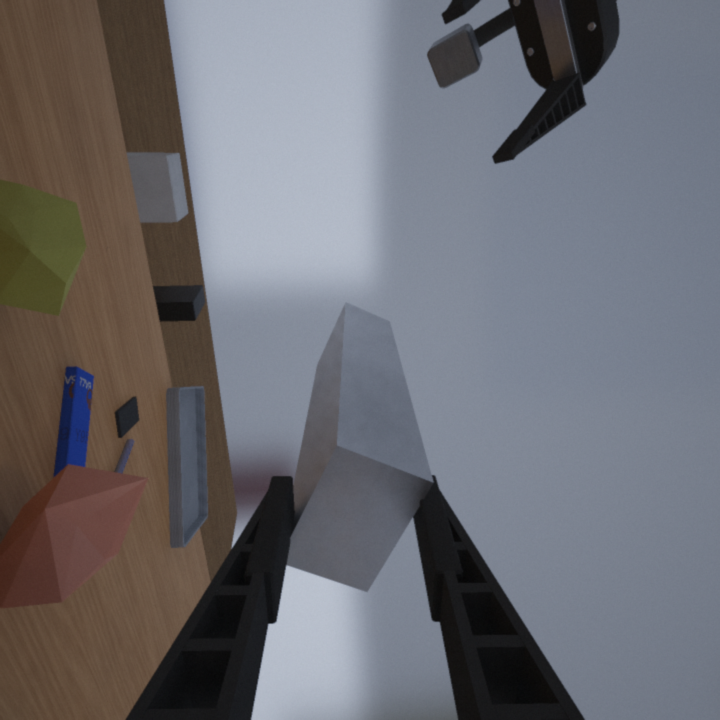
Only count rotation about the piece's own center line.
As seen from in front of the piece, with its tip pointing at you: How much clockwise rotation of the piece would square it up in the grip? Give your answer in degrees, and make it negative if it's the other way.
24

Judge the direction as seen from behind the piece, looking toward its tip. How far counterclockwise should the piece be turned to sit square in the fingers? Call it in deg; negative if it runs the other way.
24

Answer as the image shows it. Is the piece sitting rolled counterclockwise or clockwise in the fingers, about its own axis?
clockwise
